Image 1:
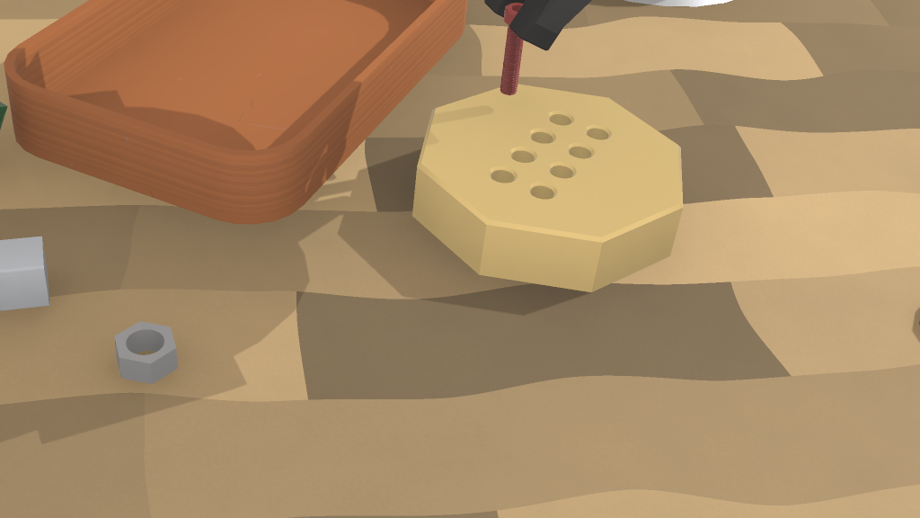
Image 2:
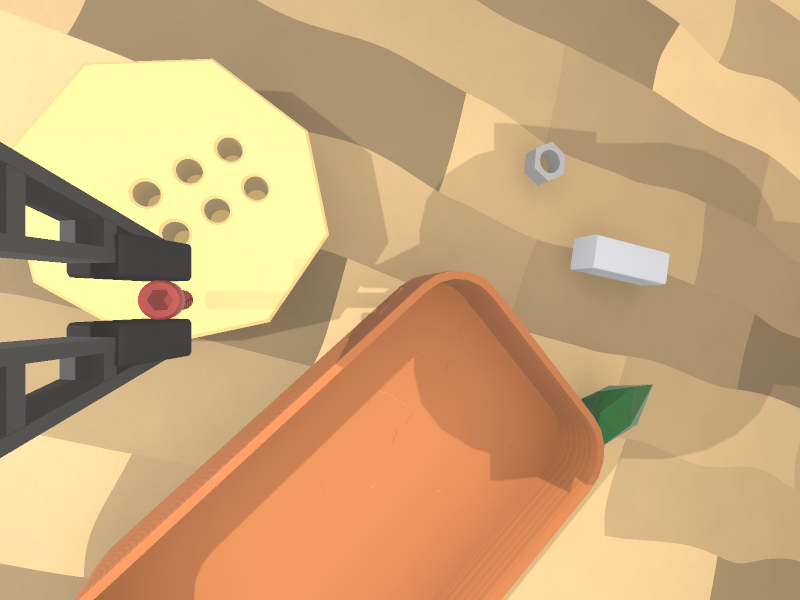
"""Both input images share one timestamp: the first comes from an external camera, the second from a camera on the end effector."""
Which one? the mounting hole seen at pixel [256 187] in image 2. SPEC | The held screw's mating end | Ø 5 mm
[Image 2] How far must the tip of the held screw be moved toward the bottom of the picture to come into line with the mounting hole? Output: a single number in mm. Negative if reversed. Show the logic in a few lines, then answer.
Tip at (182, 300), mounting hole at (256, 187)
Gap along the axis ≈ 5.2 mm
Pushed straight in, it lands at (186, 300)
Its miss has a component of 115.0 px toward the bottom of the picture
Scale that way ≈ 3.72 px/mm
Offset = 115.0 / 3.72 = 30.9 mm
Answer: -30.9
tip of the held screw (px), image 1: (508, 91)
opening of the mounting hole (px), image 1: (502, 174)
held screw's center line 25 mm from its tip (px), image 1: (518, 13)
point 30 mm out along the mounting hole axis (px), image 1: (517, 77)
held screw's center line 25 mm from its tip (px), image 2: (161, 299)
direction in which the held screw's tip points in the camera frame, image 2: [-0.32, 0.00, 0.95]
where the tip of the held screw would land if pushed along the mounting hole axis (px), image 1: (506, 106)
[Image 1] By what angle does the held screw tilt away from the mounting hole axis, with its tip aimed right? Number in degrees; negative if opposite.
1
